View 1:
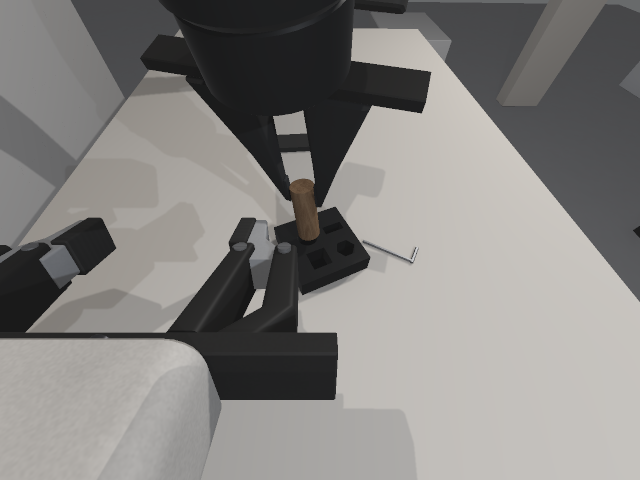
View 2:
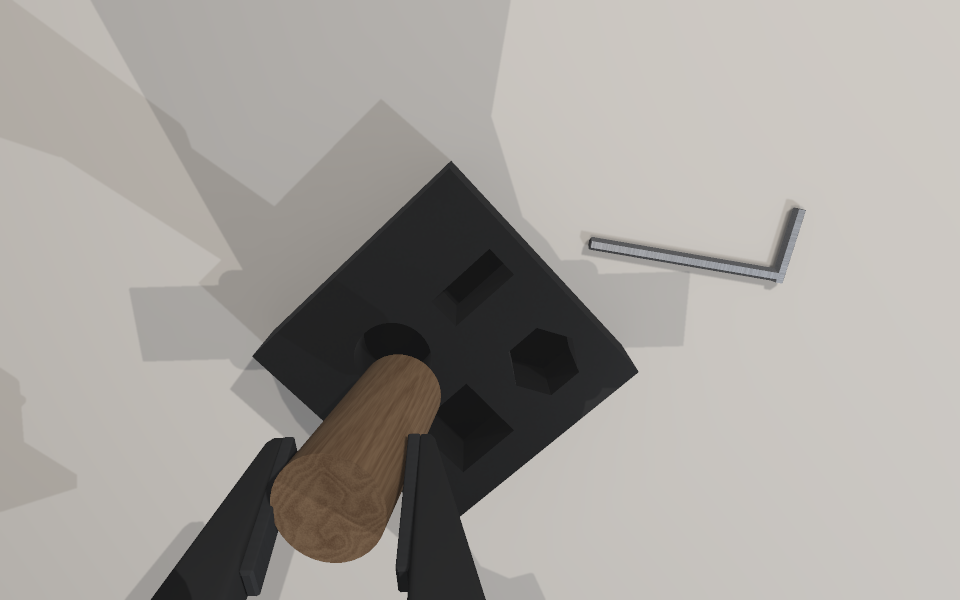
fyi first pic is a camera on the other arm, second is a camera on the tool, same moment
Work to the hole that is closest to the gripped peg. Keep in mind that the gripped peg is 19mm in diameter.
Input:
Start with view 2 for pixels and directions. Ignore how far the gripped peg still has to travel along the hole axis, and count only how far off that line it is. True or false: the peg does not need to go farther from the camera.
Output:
True
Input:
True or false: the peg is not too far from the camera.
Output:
False
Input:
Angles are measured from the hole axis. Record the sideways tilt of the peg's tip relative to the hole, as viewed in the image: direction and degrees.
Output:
Right, 8°
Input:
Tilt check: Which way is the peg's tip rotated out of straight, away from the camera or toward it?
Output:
The tip is rotated 2° away from the camera.
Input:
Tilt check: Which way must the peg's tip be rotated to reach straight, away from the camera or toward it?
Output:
The tip must be rotated 2° toward the camera.
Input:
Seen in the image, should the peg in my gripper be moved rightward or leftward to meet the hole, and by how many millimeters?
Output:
Leftward, 3.7 mm
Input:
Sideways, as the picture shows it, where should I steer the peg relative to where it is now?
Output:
Further left
